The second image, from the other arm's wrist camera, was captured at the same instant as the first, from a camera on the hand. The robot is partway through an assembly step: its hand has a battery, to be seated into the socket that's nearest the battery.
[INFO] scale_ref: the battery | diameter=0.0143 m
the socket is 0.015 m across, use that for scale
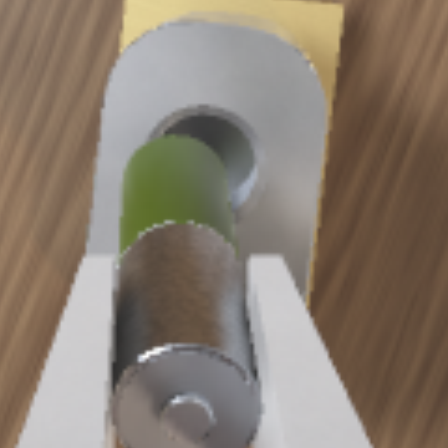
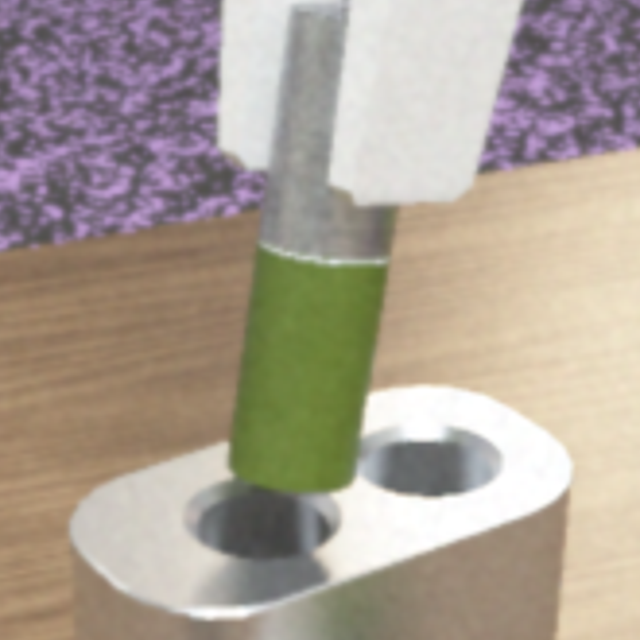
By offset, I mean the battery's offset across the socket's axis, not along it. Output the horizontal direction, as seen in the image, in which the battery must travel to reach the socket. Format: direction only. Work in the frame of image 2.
left
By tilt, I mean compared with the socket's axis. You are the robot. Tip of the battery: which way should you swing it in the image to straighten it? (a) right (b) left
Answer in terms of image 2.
a
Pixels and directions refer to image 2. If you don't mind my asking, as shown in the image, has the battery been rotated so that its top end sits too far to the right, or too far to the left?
Its top end sits 7° too far to the right.
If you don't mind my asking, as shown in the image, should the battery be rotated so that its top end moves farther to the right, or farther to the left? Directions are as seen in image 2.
Its top end should move 7° farther to the left.
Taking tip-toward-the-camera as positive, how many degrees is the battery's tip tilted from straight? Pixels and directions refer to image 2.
14 degrees
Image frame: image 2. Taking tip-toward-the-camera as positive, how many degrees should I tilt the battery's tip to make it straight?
-14 degrees
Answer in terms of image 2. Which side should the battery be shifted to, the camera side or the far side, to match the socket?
The far side, 2.1 mm.
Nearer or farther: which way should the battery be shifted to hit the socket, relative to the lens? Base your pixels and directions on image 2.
Farther
